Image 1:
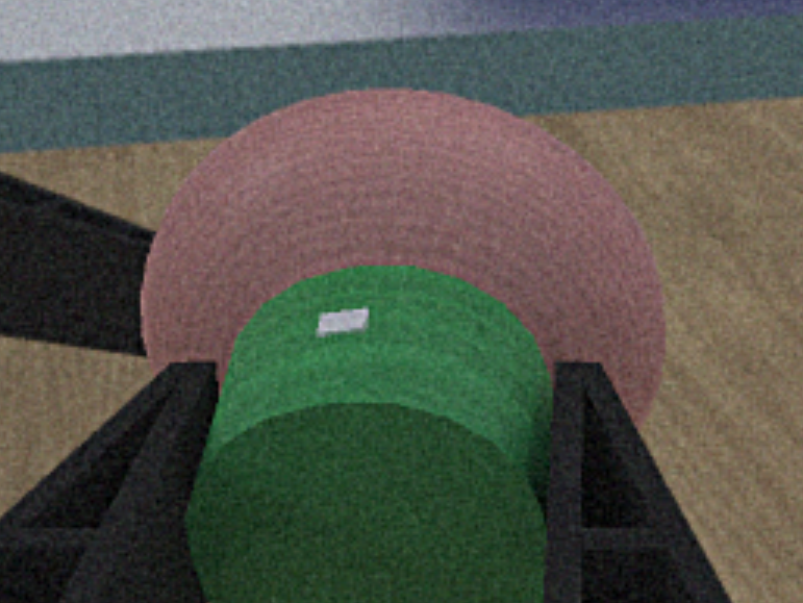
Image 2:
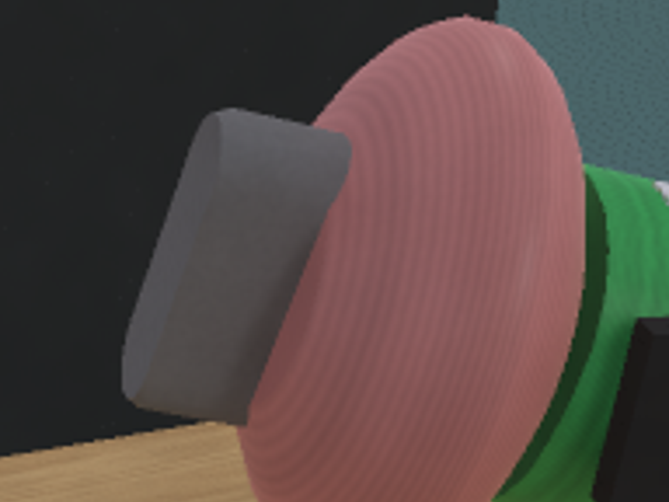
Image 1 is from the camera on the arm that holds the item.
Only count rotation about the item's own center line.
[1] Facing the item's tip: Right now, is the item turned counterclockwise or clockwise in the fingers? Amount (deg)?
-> clockwise, 9 degrees

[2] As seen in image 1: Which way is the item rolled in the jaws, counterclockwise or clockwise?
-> counterclockwise
